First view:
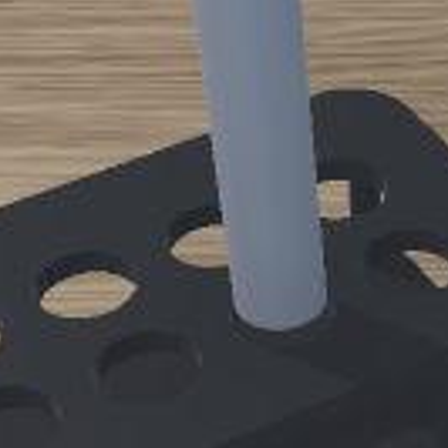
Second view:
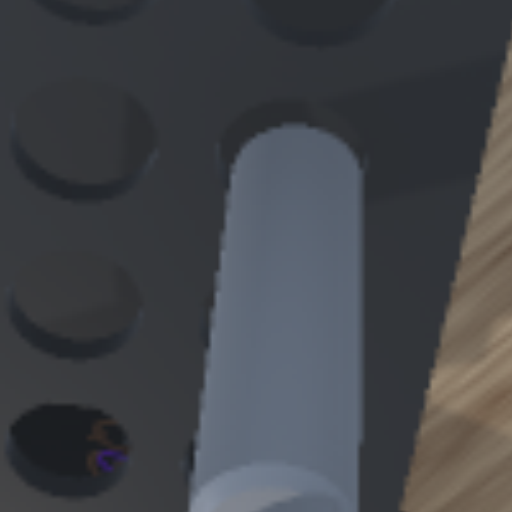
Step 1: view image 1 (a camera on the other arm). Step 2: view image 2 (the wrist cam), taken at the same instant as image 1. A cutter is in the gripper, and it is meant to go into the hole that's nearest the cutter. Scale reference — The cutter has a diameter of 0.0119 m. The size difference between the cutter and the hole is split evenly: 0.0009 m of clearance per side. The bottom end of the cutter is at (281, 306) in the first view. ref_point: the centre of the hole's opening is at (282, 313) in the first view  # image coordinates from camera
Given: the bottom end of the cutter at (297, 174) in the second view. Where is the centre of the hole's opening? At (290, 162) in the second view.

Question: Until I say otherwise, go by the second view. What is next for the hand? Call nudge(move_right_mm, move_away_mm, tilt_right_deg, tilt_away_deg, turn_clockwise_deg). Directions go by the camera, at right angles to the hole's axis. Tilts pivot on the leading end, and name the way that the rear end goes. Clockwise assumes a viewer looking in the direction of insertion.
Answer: nudge(-0.6, -0.3, 0, 0, 0)
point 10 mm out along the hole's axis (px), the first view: (275, 253)
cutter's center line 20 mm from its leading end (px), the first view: (267, 180)
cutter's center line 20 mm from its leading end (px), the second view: (289, 287)
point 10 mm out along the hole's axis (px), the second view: (287, 213)
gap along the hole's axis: 1.8 mm
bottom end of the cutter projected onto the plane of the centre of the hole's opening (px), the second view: (297, 165)
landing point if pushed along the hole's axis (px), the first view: (282, 316)
